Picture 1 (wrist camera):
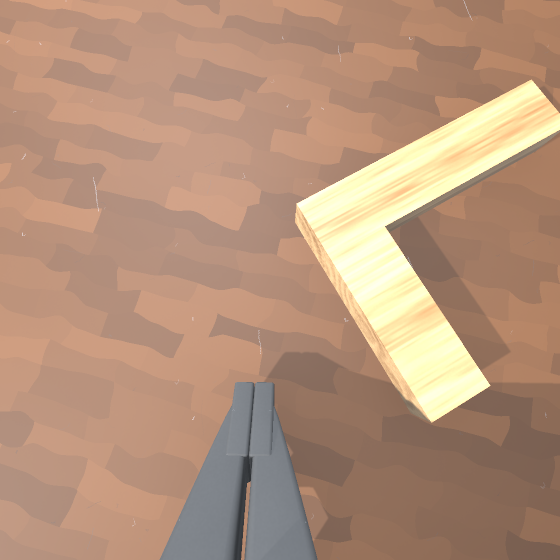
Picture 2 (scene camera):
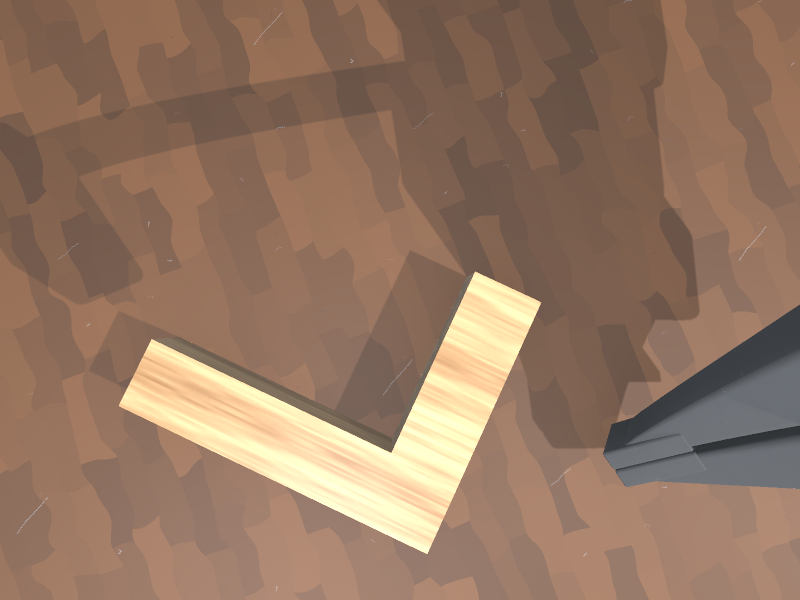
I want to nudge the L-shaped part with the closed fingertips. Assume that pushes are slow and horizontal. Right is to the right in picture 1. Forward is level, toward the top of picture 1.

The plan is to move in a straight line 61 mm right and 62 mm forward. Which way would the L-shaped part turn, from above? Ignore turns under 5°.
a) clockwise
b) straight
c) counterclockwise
b
